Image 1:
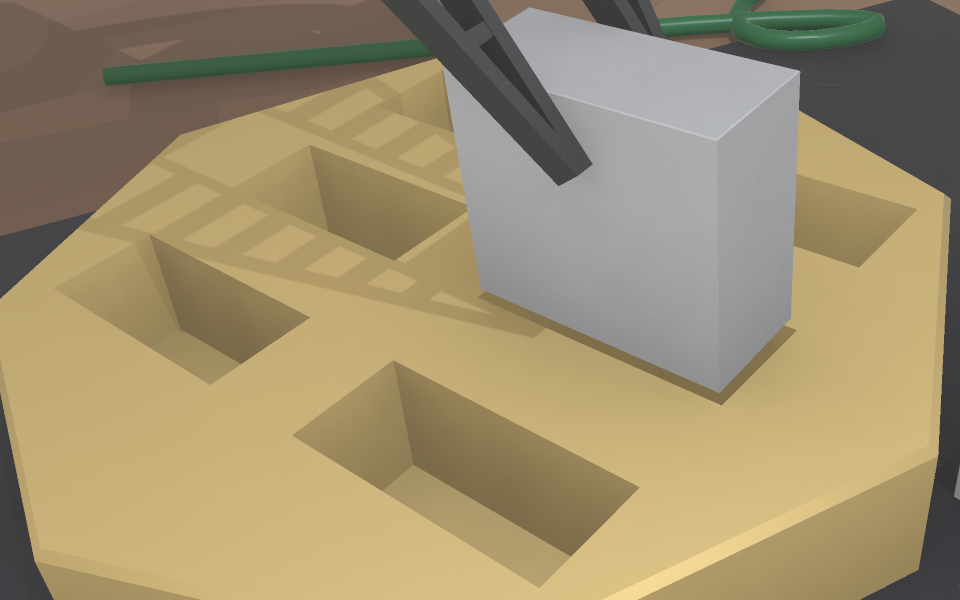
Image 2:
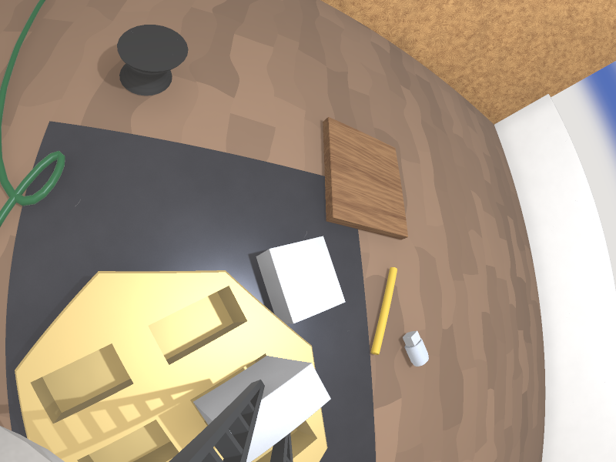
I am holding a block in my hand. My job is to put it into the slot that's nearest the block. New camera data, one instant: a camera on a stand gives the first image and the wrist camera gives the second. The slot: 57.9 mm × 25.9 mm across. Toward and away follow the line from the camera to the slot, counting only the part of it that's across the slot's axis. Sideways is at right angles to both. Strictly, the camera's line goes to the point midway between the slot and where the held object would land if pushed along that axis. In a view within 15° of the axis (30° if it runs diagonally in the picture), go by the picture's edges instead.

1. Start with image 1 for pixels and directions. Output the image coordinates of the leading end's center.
(628, 303)
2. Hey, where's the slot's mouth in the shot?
(630, 313)
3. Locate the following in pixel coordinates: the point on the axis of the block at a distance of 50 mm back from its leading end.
(612, 72)
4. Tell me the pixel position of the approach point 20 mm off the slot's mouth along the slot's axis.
(626, 227)
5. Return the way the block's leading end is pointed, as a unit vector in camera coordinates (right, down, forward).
[0.14, 0.78, 0.61]
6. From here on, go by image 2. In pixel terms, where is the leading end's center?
(240, 394)
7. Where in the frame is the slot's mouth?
(239, 393)
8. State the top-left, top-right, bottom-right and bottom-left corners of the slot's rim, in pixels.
(190, 400), (265, 353), (283, 385), (212, 433)
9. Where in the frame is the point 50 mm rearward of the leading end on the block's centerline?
(279, 413)
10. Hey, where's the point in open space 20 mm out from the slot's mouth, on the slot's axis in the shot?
(251, 398)
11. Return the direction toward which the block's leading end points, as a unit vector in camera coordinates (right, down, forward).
[-0.55, 0.26, 0.79]
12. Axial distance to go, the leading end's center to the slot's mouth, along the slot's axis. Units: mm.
2.3 mm
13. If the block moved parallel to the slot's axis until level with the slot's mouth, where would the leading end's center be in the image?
(239, 393)
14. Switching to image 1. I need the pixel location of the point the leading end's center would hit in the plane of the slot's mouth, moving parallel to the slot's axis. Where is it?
(629, 313)
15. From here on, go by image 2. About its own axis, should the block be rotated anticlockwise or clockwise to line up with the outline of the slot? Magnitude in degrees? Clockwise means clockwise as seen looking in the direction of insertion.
0 deg
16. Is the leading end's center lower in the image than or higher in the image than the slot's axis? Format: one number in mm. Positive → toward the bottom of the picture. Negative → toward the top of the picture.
0.2
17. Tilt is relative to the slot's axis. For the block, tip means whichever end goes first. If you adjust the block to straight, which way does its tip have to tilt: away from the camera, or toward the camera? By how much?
Away from the camera, 2 degrees
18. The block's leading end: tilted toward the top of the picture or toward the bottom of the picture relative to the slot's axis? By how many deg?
Up, 1 deg
